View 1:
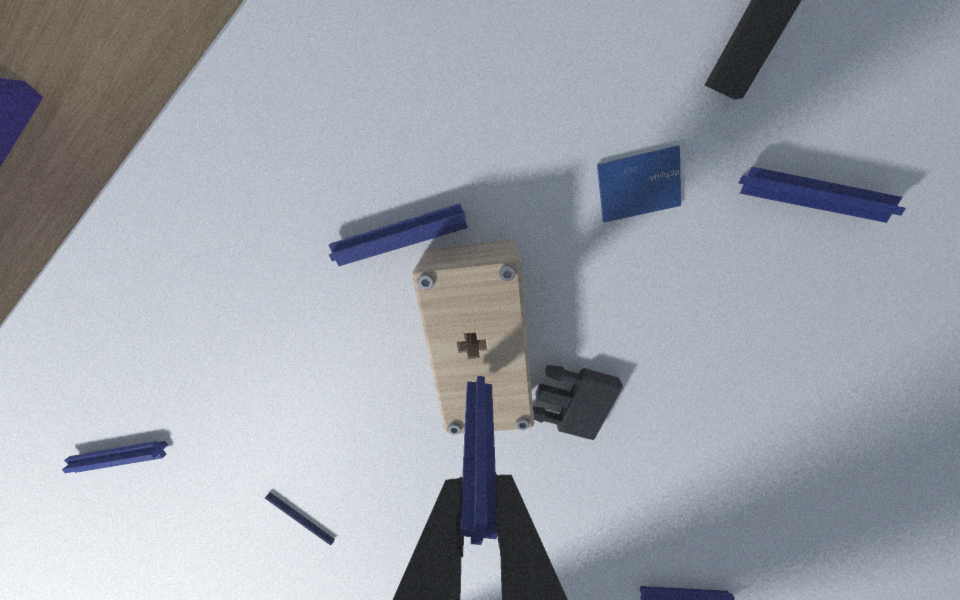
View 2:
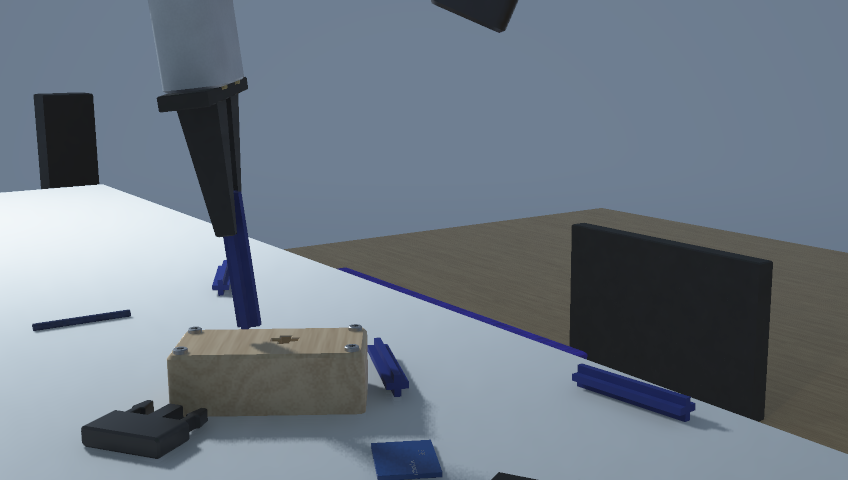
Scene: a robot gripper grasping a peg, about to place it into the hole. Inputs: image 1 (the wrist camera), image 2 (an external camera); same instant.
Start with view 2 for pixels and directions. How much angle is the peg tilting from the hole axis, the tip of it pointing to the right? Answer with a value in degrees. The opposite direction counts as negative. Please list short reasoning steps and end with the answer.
Tip at (249,325)
30 mm back along its center line: (239,260)
If it were straight, that would be at (246,260)
The difference has a component of 7.3 px to the left
At about 2.3 px/mm, that's 7.3 / 2.3 = 3.2 mm
Its back end leans asin(3.2 / 30) = 6° that way, so its tip points to the right
=> +6
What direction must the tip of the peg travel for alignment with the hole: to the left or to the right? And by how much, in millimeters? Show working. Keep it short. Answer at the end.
Tip at (249,325), hole at (284,339)
Gap along the axis ≈ 7.0 mm
Pushed straight in, it lands at (250,340)
Its miss has a component of 34.7 px to the left
Scale that way ≈ 2.26 px/mm
Offset = 34.7 / 2.26 = 15.4 mm
=> right, 15.4 mm
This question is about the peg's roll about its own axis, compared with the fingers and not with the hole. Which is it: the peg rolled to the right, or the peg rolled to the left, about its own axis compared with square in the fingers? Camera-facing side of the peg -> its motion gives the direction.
left
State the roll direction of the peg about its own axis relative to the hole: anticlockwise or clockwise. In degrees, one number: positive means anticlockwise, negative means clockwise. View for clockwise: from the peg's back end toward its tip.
-16
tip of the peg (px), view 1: (479,385)
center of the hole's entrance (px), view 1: (472,345)
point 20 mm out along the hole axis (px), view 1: (469,373)
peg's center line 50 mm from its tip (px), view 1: (478,498)
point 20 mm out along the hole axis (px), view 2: (283,296)
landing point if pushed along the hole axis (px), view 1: (479,375)
